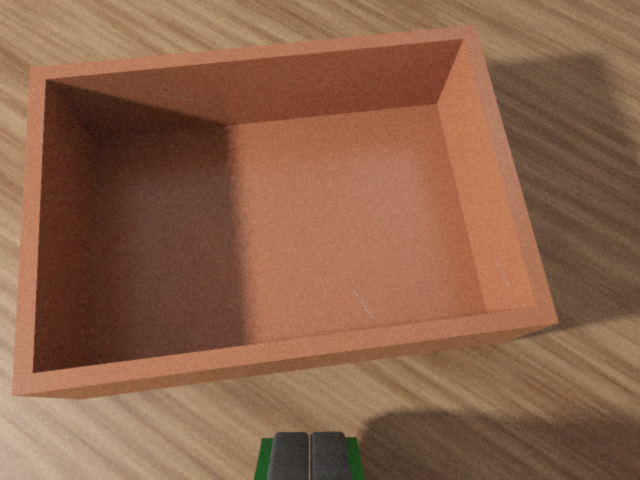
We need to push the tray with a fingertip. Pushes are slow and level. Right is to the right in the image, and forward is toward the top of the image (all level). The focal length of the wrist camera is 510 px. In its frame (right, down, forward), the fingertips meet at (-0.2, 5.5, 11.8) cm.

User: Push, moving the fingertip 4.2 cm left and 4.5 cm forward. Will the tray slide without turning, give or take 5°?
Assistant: No.

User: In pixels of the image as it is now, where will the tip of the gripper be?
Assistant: (148, 287)

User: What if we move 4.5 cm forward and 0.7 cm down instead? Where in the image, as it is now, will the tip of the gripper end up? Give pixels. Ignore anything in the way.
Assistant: (310, 296)
